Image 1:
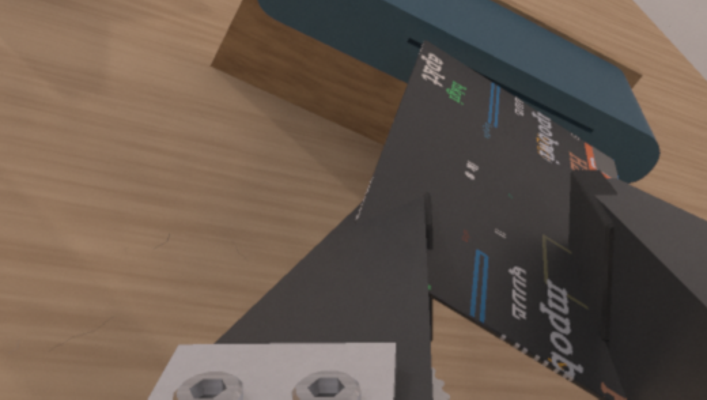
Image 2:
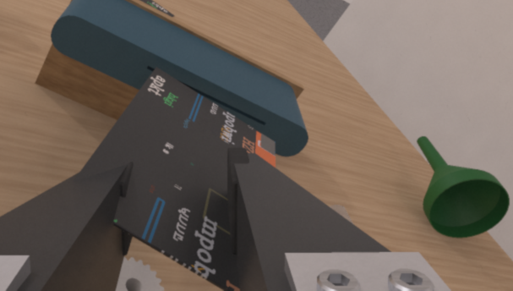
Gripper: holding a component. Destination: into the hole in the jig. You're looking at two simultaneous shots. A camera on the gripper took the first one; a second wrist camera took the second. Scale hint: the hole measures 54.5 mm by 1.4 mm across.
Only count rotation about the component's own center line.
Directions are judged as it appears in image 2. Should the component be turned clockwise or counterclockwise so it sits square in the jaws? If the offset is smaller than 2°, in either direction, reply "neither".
counterclockwise
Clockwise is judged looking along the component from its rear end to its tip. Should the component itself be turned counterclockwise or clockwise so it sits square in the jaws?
counterclockwise
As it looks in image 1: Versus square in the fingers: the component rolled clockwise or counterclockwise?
clockwise
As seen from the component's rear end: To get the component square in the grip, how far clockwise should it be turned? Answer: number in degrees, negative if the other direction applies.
-32
